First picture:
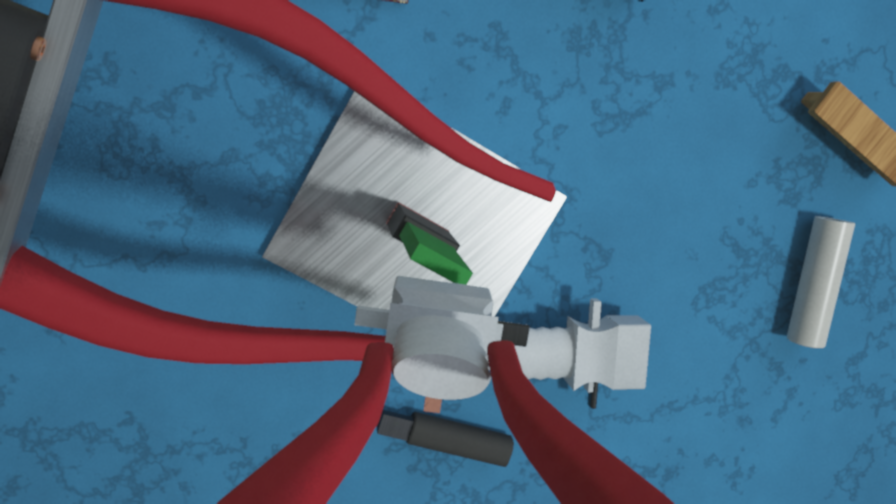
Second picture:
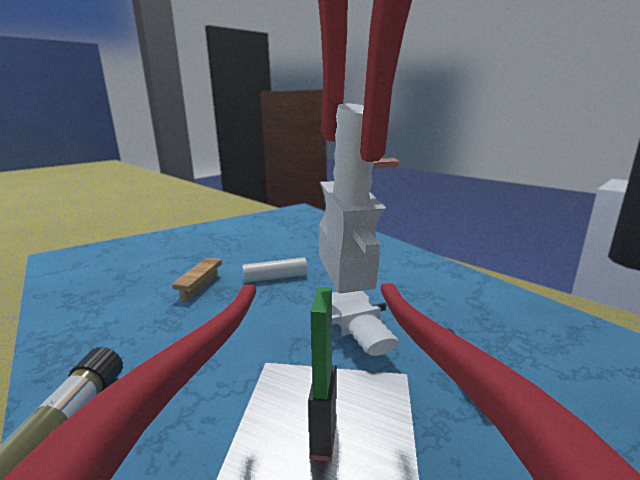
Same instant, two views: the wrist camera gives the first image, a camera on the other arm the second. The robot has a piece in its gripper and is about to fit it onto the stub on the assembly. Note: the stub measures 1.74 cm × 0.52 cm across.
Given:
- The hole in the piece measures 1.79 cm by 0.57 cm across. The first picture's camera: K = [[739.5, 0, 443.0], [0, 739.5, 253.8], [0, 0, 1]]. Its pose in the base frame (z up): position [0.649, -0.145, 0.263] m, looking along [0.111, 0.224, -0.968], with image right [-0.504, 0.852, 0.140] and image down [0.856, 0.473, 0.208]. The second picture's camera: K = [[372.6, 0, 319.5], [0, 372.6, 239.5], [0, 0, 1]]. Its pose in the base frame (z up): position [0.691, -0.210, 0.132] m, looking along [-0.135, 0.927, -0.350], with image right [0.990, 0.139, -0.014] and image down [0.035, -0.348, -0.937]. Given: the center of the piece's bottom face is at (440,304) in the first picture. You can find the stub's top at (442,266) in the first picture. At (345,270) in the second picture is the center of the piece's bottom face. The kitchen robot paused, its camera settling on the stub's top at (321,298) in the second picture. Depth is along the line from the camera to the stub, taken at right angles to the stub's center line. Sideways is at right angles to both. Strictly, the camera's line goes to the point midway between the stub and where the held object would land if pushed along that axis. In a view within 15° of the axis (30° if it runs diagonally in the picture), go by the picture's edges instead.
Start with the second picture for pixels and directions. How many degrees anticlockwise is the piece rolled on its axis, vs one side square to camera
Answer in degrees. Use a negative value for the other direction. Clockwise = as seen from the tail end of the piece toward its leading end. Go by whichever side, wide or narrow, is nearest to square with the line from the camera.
20
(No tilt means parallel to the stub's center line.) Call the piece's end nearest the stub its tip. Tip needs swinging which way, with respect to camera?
Toward the camera.
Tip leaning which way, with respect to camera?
Away from the camera.
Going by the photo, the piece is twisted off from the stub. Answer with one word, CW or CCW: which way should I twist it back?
CW
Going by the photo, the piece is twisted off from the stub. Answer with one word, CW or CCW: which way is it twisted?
CCW
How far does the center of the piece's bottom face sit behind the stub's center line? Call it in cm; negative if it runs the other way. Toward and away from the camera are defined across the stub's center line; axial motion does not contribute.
0.16
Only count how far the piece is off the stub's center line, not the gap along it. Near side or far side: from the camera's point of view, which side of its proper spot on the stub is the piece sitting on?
Far side
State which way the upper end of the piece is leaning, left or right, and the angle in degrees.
Right, 3 degrees
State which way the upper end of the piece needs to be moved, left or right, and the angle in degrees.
Left, 3 degrees
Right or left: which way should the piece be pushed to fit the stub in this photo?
It should be pushed to the left.
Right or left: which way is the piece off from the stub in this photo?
It's off to the right.
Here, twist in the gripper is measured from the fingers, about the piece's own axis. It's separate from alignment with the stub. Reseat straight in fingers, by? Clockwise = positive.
-9°
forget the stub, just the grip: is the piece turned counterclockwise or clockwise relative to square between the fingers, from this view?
clockwise
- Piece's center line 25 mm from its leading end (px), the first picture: (440,333)
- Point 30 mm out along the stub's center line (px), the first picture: (459,294)
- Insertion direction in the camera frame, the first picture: [-0.14, -0.21, 0.97]
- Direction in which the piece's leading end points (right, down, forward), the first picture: [-0.01, -0.20, 0.98]
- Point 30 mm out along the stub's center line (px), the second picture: (320,214)
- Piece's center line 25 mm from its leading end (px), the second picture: (350,201)
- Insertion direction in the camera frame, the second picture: [0.01, 0.94, 0.35]
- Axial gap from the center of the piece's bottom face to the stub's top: 0.99 cm
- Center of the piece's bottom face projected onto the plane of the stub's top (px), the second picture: (345,296)
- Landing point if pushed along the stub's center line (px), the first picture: (435,294)
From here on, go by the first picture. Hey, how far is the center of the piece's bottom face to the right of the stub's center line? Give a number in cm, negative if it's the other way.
-0.54
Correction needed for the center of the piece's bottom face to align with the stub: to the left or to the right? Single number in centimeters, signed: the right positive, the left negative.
0.54
